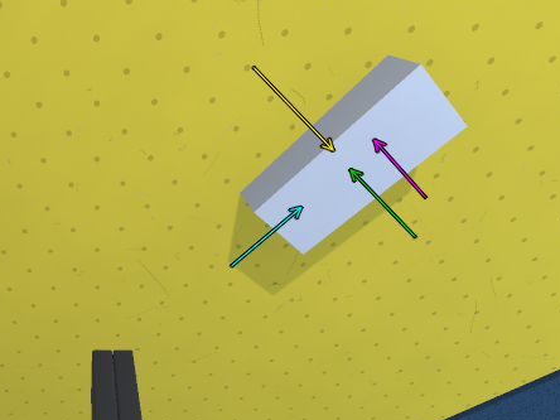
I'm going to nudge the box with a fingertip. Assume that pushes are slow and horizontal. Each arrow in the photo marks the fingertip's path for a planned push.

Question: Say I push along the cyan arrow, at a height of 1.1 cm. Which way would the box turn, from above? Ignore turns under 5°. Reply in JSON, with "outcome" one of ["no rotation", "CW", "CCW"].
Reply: {"outcome": "no rotation"}
